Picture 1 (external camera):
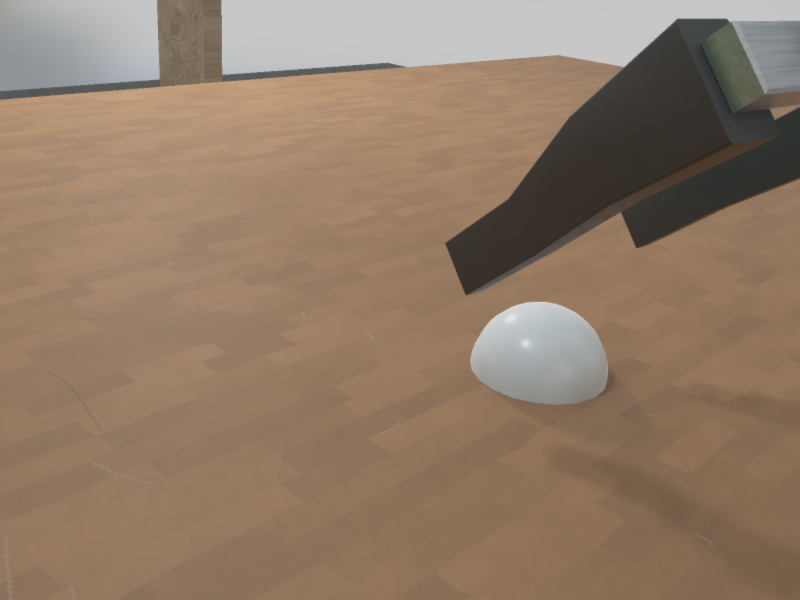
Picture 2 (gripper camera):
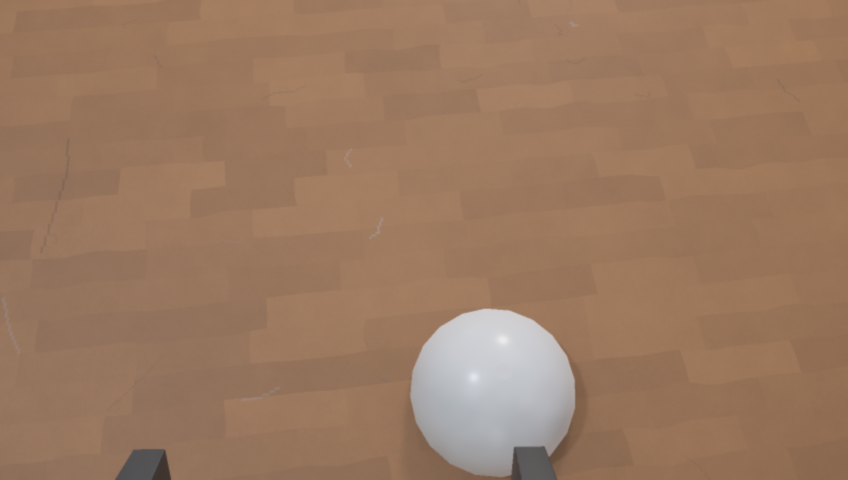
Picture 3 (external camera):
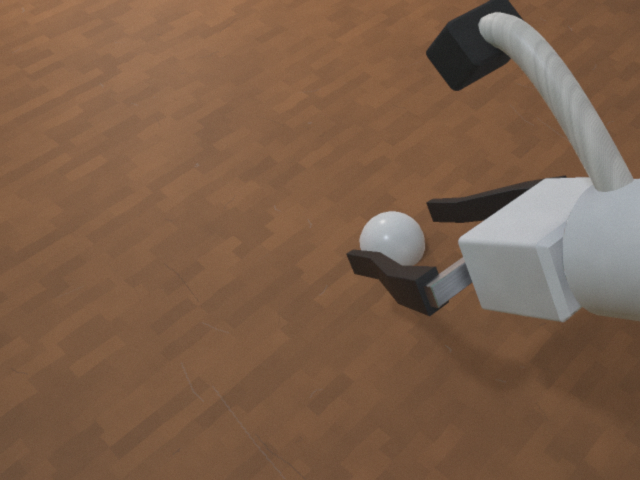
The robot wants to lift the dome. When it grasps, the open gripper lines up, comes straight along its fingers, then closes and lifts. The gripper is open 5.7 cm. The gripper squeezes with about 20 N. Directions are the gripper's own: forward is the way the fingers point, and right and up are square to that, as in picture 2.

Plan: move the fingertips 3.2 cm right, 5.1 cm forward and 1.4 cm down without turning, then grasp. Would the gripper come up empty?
No.

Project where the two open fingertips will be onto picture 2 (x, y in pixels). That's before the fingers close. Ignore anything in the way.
[376, 361] and [606, 360]

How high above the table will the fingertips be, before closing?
1.3 cm
